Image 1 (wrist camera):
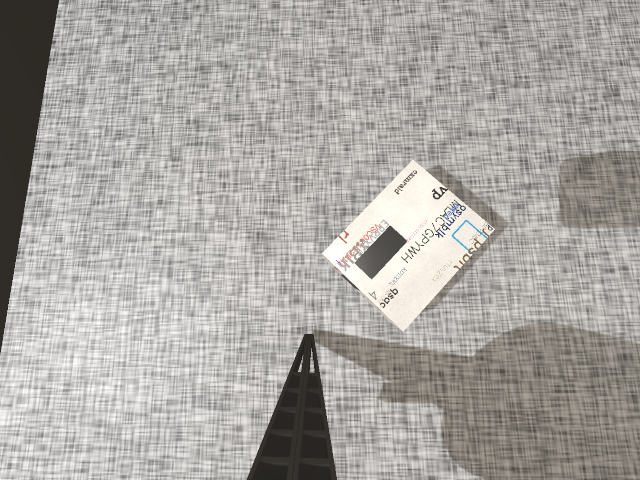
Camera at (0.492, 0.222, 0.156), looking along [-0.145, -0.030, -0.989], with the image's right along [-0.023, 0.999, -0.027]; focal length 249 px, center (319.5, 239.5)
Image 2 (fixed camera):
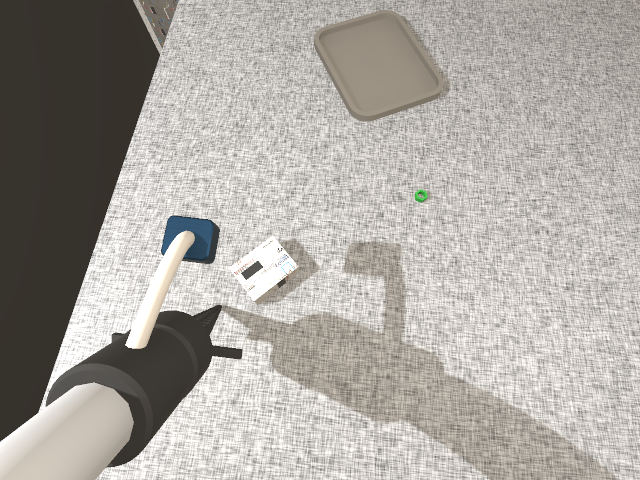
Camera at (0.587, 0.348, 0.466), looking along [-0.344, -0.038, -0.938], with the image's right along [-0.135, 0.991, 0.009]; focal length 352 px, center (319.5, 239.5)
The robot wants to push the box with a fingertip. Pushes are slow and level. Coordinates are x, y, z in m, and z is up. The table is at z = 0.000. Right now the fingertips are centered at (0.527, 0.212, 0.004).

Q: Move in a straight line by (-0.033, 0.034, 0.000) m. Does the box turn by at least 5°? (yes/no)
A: no
